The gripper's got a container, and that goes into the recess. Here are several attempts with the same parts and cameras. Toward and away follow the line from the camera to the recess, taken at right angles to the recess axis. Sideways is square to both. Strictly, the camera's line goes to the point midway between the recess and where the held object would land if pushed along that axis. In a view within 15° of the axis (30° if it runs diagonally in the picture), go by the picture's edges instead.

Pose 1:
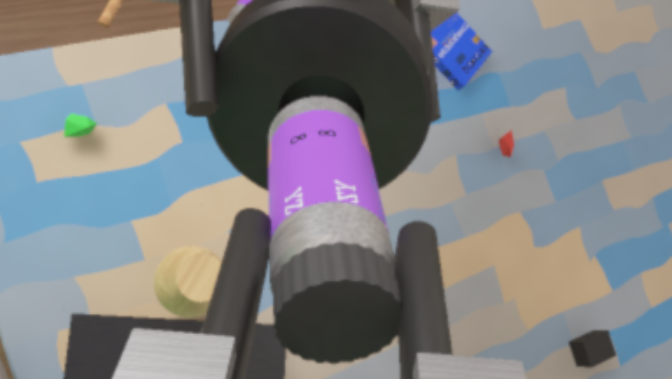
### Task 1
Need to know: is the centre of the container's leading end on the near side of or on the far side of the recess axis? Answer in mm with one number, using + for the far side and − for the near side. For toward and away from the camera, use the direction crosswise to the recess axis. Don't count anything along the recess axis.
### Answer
-7.5
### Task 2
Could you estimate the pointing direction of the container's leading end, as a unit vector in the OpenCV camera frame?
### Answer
[-0.07, -0.66, 0.75]

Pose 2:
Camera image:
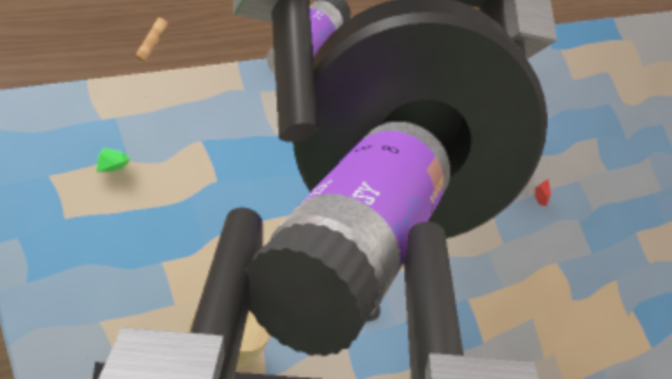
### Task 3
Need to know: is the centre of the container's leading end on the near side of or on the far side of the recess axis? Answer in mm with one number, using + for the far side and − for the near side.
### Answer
2.0
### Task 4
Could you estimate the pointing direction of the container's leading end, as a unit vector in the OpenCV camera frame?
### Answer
[0.41, -0.48, 0.77]

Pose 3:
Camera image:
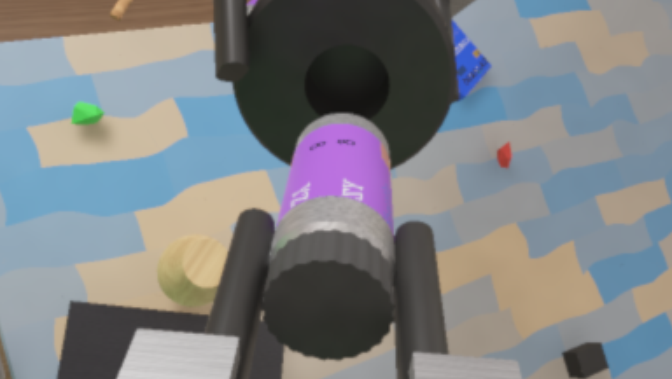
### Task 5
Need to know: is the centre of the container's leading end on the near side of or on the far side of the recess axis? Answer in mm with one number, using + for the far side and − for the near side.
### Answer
8.5
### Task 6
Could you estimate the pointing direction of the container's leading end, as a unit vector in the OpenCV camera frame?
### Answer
[0.08, -0.55, 0.83]

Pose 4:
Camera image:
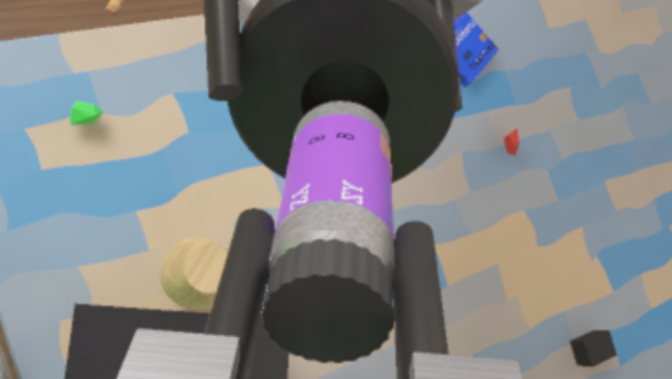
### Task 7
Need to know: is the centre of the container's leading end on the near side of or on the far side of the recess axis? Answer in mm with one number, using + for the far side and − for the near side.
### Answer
0.0
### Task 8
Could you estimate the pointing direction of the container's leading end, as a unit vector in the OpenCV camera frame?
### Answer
[0.07, -0.63, 0.78]

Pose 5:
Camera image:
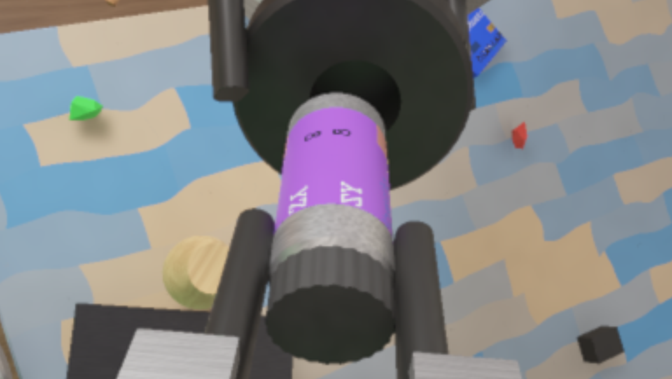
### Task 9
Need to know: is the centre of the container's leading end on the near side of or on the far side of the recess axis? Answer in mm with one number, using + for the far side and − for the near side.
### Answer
0.2
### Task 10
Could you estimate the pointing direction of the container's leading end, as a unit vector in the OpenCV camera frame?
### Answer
[0.04, -0.68, 0.73]

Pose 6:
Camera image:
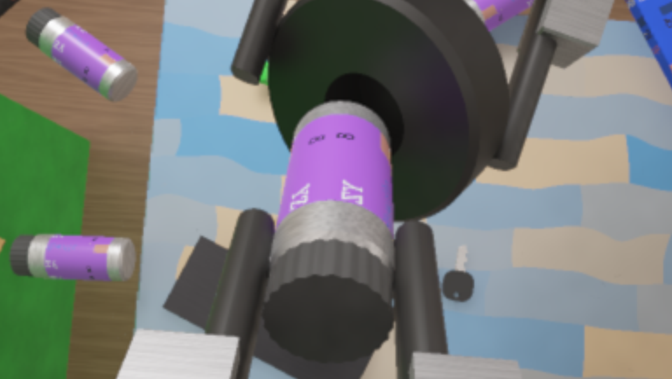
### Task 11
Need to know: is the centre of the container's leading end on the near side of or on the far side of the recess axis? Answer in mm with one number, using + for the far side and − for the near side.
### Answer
3.1
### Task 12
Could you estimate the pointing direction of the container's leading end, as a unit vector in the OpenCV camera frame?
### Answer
[0.07, -0.63, 0.78]

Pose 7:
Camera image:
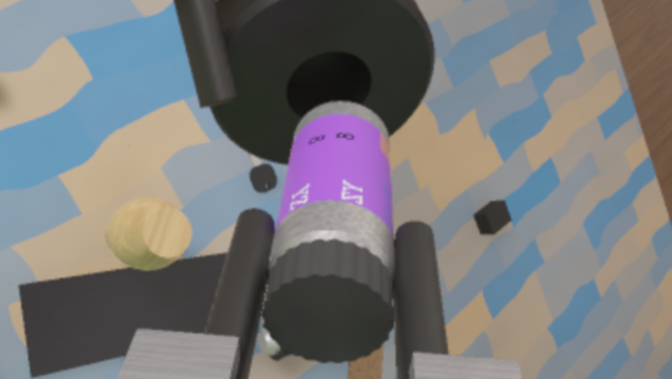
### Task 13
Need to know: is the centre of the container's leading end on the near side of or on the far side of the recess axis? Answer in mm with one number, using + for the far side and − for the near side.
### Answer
-4.9
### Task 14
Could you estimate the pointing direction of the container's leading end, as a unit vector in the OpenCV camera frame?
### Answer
[0.07, -0.63, 0.78]
